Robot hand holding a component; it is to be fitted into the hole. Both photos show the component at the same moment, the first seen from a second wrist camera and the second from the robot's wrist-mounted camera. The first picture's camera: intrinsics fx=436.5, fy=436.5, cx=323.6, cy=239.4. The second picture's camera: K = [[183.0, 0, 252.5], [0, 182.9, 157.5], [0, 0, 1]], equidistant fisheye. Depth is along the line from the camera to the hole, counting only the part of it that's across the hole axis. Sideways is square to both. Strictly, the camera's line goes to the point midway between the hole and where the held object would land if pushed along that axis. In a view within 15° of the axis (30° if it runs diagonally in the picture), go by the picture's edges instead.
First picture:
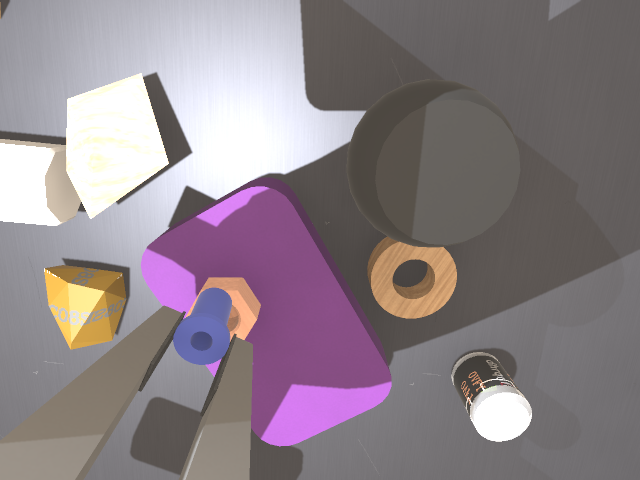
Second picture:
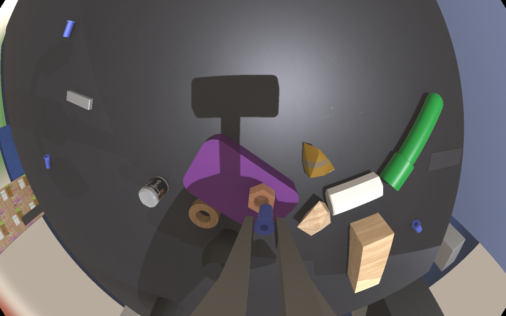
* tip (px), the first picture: (214, 303)
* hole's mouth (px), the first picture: (220, 319)
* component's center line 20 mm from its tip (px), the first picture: (203, 336)
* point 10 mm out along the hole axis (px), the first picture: (214, 334)
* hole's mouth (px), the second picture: (261, 202)
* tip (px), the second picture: (266, 209)
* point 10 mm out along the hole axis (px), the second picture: (261, 209)
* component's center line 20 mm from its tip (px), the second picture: (264, 225)
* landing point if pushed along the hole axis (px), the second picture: (265, 207)
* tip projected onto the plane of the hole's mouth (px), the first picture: (216, 300)
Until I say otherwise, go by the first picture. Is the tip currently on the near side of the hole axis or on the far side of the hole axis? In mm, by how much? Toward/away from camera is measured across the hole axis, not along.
near side, 5.3 mm
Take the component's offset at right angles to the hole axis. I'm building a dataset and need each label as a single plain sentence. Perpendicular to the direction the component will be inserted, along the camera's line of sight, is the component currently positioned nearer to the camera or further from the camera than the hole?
It is positioned nearer to the camera.
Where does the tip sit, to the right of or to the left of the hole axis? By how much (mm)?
left, 4.0 mm
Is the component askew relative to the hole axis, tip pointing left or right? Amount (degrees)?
left, 4°
